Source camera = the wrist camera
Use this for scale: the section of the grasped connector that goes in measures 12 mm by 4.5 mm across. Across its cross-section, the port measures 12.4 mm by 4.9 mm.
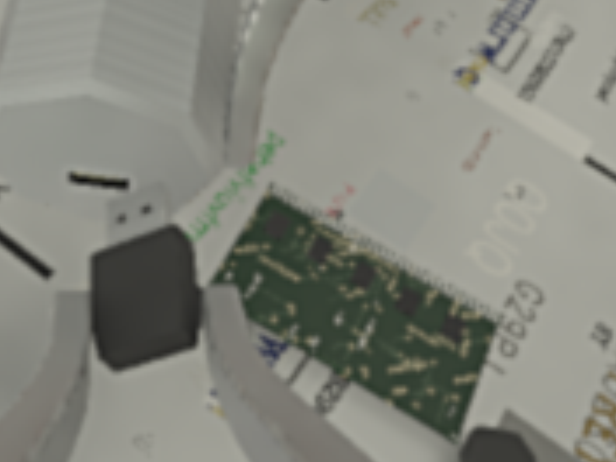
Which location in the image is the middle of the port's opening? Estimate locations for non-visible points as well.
(99, 181)
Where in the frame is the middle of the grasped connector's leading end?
(138, 197)
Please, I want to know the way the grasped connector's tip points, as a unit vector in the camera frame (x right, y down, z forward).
[-0.02, -0.74, 0.67]
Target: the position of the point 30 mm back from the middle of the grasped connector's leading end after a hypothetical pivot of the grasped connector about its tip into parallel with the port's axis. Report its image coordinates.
(113, 345)
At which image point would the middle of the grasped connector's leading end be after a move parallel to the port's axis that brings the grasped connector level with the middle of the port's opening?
(142, 172)
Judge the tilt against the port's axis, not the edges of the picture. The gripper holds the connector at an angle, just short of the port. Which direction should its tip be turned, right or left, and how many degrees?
Right, 9.4 degrees
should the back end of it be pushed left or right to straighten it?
left
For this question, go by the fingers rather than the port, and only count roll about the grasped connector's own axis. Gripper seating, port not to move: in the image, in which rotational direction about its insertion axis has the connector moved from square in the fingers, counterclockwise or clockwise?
Counterclockwise
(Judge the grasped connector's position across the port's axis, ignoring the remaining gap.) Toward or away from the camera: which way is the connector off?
Toward the camera
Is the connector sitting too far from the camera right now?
No
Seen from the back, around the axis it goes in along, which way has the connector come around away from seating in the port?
Counterclockwise
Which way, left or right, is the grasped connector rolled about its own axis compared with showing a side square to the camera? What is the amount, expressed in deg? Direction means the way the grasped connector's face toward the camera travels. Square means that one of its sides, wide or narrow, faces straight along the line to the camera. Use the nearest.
left, 26.4°
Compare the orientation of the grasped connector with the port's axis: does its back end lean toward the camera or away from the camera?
toward
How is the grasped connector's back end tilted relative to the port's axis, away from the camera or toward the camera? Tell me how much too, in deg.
toward, 11.3°
